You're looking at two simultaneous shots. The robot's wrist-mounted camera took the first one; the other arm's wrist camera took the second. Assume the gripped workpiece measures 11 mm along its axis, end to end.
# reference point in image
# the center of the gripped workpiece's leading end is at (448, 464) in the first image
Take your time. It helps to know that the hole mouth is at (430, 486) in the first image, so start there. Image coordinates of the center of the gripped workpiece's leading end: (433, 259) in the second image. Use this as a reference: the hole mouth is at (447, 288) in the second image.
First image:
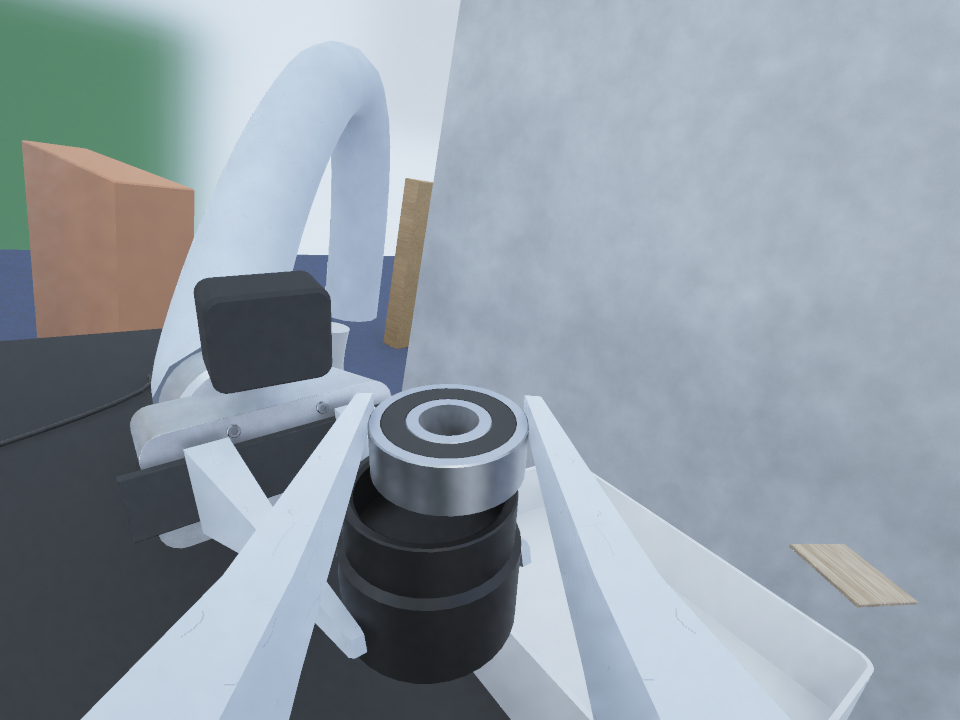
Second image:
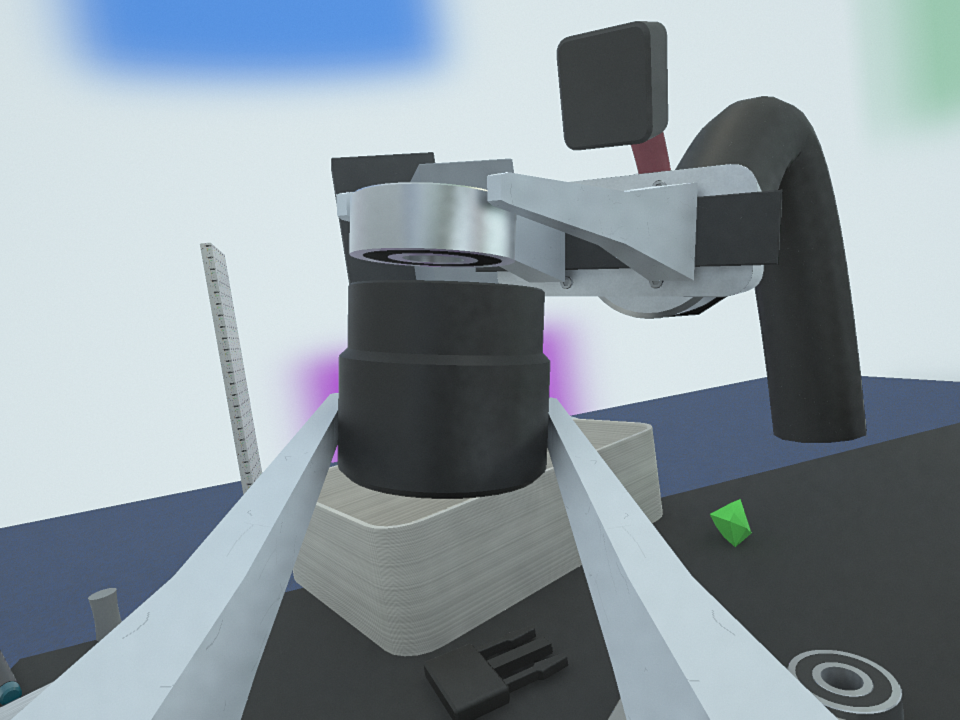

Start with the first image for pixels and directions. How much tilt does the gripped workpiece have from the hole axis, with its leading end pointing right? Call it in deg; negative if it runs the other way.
0
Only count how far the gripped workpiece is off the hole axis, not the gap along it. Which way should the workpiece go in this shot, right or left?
It should go left.
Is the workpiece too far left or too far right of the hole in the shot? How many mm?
Right, 3.6 mm
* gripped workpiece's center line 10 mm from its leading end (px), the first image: (448, 422)
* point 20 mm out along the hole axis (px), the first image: (430, 402)
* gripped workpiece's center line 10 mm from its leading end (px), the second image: (434, 206)
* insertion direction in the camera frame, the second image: [-0.03, 1.00, 0.07]
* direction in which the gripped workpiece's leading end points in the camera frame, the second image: [-0.03, 1.00, 0.07]
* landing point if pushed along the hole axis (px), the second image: (432, 288)
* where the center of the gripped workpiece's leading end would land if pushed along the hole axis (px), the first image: (447, 486)
